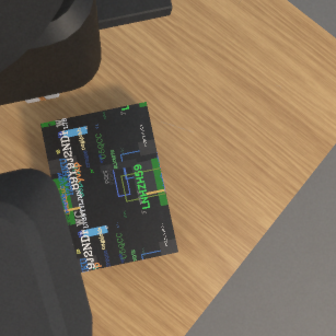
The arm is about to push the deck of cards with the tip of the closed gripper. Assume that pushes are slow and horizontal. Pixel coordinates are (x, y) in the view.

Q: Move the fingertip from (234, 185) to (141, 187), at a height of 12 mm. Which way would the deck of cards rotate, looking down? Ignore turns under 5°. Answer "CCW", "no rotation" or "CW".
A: no rotation

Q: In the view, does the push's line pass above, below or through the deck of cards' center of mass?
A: Through it

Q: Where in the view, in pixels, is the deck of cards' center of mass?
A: (109, 186)
